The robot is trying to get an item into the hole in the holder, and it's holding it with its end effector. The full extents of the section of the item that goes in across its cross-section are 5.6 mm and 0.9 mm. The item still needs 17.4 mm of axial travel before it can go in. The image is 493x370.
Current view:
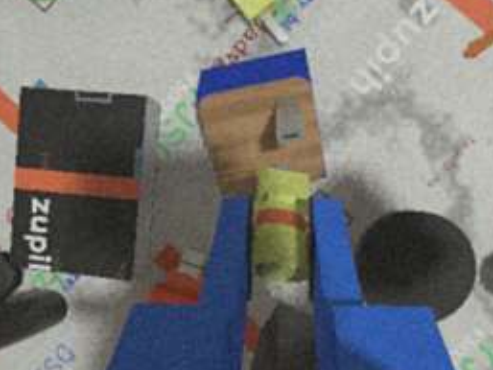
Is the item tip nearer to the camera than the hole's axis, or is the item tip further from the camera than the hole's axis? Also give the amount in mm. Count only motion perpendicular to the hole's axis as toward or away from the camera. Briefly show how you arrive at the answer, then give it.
Tip at (282, 165), hole at (290, 136)
Gap along the axis ≈ 17.4 mm
Pushed straight in, it lands at (282, 148)
Its miss has a component of 12.0 px further from the camera
Scale that way ≈ 2.49 px/mm
Offset = 12.0 / 2.49 = 4.8 mm
Answer: 4.8 mm further
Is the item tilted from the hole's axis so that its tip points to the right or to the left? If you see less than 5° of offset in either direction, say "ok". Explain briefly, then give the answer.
Tip at (282, 165)
50 mm back along its center line: (280, 237)
If it were straight, that would be at (281, 236)
The difference has a component of 1.0 px to the left
At about 3.65 px/mm, that's 1.0 / 3.65 = 0.3 mm
Its rear end leans asin(0.3 / 50) = 0° that way
Answer: ok
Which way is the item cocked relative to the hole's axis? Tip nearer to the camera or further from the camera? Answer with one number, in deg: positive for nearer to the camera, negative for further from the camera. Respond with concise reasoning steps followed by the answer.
If it were straight, the item would be seen about 22° from end-on
It's seen about 23° from end-on
Its rear end leans 23 - 22 = 1° further from the camera, so its tip points nearer to the camera
Answer: 1
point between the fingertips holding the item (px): (280, 230)
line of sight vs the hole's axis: 19°
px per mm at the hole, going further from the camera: 2.5
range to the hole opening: 20.4 cm
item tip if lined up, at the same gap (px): (290, 152)
